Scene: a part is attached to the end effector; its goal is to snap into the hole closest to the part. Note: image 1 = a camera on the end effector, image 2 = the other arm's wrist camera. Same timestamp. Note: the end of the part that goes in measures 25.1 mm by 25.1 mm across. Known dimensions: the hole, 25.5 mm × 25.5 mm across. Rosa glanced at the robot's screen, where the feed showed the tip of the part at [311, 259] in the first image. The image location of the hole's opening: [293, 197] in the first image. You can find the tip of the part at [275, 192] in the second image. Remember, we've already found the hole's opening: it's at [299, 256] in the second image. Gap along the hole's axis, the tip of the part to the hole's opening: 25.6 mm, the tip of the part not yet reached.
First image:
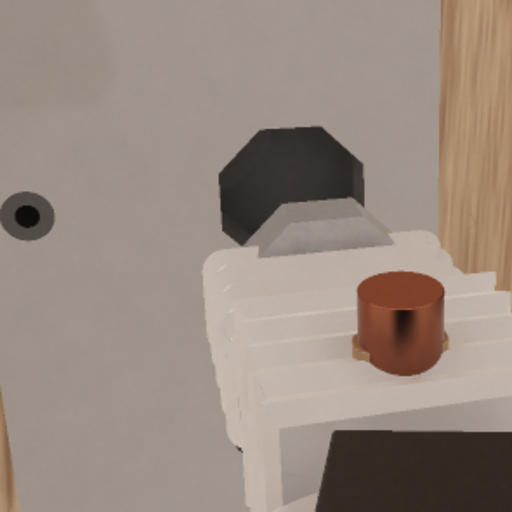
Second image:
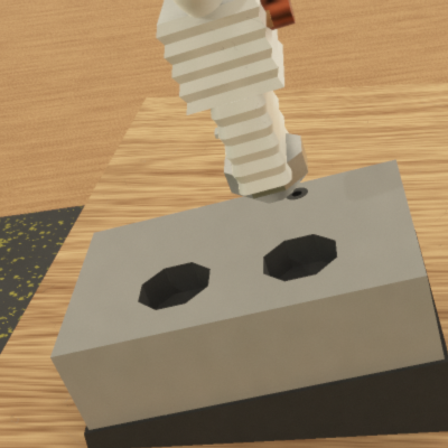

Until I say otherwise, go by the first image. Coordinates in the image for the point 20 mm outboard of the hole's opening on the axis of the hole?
[308, 238]

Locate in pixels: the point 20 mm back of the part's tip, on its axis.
[336, 316]

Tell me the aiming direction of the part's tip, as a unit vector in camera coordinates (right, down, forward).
[-0.28, -0.39, 0.88]

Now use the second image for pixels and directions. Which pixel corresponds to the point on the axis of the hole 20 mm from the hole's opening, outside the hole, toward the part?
[284, 206]

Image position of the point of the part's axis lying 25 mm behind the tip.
[252, 125]

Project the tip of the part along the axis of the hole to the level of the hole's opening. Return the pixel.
[295, 257]

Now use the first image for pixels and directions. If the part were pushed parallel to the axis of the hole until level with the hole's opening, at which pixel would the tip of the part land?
[291, 204]

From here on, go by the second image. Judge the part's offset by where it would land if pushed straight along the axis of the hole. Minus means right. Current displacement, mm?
1.3 mm

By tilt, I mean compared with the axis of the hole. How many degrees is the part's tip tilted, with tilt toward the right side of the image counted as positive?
2°

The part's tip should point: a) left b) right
a
